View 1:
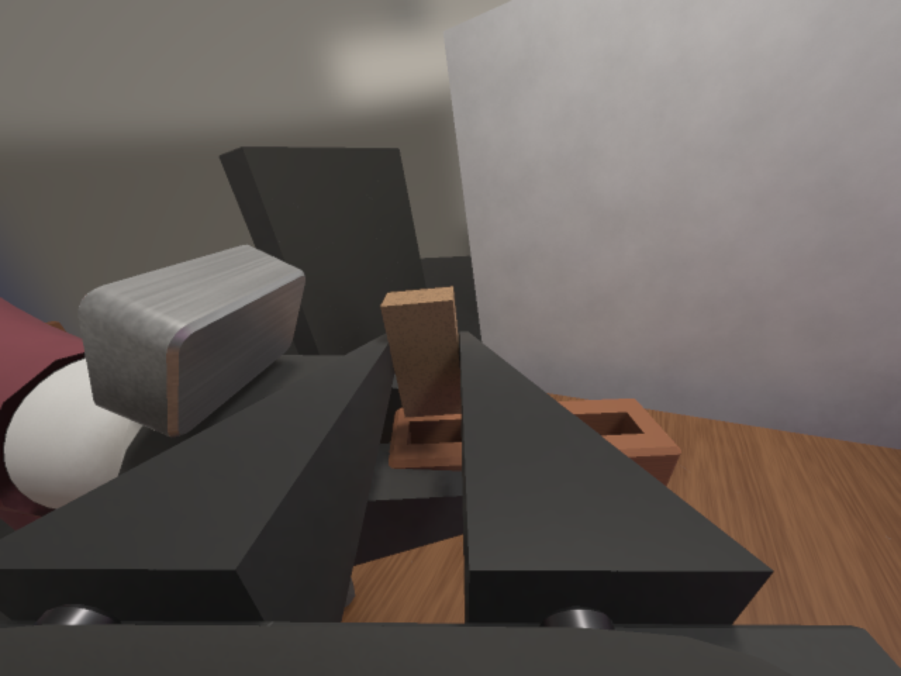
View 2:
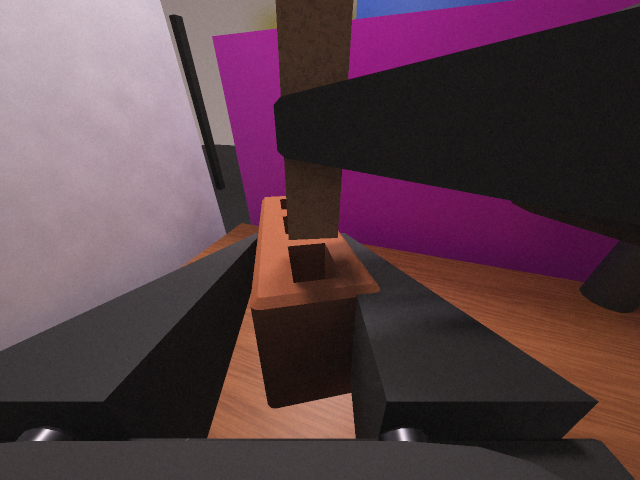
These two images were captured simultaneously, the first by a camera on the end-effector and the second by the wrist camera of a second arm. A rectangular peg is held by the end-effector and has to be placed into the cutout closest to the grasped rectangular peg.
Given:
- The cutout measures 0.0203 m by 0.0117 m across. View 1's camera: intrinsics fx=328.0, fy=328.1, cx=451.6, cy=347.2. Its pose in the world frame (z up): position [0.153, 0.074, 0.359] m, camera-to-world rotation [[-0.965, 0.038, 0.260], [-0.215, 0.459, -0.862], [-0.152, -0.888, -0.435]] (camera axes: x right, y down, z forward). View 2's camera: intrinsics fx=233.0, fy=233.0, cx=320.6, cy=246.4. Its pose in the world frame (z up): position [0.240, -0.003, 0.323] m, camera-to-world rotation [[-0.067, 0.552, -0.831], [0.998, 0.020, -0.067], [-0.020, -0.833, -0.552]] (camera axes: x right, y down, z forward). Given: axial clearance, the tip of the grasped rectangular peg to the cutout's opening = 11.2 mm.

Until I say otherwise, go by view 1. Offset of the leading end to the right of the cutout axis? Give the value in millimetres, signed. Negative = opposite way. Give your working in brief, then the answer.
Leading end at (435, 405), cutout at (436, 431)
Gap along the axis ≈ 11.2 mm
Pushed straight in, it lands at (436, 430)
Its miss has a component of 0.1 px to the left
Scale that way ≈ 2.86 px/mm
Offset = 0.1 / 2.86 = 0.0 mm
Answer: 0.0
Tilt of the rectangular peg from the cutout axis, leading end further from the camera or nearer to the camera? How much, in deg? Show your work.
If it were straight, the rectangular peg would be seen about 52° from end-on
It's seen about 52° from end-on
Its tail end leans 52 - 52 = 0°
Answer: 0 degrees
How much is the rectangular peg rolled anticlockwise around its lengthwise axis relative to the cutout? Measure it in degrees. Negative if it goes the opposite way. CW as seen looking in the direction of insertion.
-3
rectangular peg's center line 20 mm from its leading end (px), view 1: (427, 353)
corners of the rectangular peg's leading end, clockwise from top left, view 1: (409, 397), (464, 393), (464, 413), (405, 417)
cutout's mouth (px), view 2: (311, 259)
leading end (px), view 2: (309, 221)
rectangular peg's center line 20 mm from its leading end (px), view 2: (309, 133)
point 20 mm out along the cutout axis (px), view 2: (309, 185)
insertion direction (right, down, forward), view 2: [0.01, 0.90, 0.43]
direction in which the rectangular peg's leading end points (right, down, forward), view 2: [-0.02, 0.86, 0.50]
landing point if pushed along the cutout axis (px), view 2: (310, 260)
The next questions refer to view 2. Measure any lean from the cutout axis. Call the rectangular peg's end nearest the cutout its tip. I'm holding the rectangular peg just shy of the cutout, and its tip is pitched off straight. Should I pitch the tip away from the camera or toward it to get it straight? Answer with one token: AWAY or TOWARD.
TOWARD
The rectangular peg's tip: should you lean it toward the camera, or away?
toward
